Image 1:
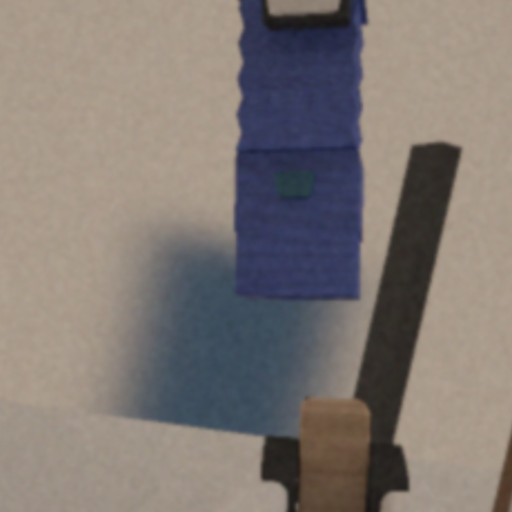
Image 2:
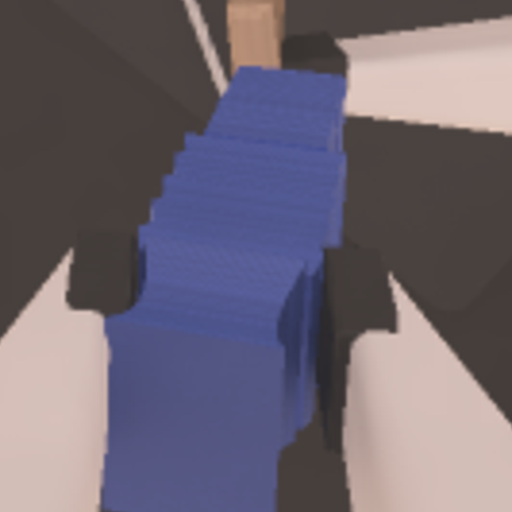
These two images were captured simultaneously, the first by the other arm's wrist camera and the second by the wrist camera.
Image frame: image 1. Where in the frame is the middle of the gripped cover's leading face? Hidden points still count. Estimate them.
(299, 297)
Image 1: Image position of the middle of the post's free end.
(334, 399)
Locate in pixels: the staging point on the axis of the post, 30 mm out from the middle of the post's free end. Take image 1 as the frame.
(340, 259)
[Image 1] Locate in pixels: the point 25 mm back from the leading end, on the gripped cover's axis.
(301, 177)
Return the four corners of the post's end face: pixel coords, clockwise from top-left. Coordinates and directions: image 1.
(305, 395), (362, 398), (365, 404), (306, 401)
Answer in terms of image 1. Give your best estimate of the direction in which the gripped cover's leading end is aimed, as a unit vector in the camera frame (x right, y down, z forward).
[-0.03, 1.00, -0.06]
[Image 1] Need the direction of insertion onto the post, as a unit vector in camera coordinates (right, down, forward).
[-0.03, 1.00, 0.06]
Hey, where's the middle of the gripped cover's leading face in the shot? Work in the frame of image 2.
(287, 136)
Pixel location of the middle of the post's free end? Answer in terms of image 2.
(252, 46)
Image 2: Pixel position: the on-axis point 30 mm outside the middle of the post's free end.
(244, 109)
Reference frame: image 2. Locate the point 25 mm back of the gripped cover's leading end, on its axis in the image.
(264, 206)
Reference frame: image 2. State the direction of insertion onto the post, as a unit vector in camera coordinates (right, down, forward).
[0.20, -0.29, 0.94]
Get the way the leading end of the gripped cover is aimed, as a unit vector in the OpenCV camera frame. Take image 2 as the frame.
[0.31, -0.32, 0.90]
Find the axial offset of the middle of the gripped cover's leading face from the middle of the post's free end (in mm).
21.9 mm
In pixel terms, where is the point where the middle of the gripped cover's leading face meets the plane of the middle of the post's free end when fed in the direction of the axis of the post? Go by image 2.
(289, 88)
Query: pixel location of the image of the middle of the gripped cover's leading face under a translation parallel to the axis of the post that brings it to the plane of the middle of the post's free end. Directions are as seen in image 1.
(295, 403)
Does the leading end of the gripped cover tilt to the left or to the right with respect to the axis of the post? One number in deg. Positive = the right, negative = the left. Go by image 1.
1
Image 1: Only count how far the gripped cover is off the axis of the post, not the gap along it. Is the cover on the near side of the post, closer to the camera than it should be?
Yes
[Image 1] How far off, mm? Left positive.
8.2 mm
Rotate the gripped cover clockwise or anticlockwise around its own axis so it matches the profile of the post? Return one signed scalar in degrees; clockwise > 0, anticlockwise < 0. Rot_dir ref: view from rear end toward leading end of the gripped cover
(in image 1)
-8
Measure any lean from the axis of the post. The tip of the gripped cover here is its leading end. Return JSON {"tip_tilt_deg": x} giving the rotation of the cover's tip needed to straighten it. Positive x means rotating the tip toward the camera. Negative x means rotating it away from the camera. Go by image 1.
{"tip_tilt_deg": -7}
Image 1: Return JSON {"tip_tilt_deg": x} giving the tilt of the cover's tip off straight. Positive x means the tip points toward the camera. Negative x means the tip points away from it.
{"tip_tilt_deg": 7}
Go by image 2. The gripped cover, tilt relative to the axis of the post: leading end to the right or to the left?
Right
